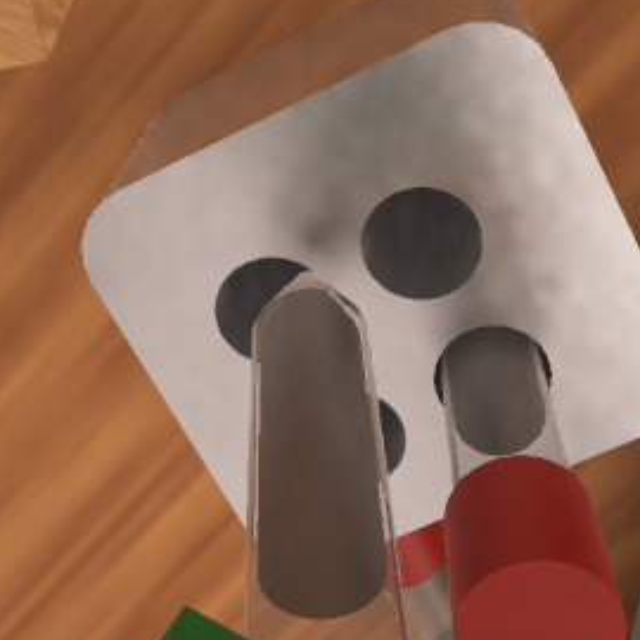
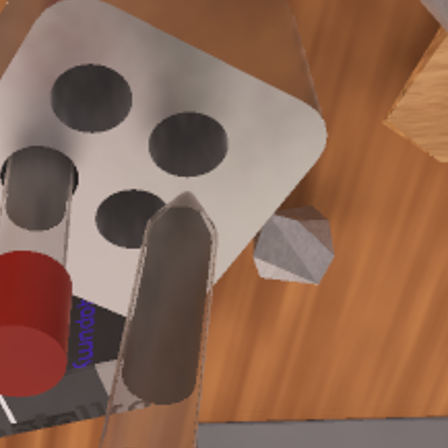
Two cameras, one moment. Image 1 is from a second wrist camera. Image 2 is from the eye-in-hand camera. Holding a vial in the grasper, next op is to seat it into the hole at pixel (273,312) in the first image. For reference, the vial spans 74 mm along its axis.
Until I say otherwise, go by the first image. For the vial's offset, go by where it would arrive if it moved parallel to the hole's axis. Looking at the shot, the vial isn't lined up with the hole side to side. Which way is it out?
Right

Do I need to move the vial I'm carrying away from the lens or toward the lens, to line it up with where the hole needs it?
I need to move it away from the lens.

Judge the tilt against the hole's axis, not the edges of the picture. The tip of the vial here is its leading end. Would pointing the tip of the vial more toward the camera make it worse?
Yes

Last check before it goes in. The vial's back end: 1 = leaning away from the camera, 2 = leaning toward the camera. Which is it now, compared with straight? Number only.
1

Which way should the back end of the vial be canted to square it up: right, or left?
It should be canted left.
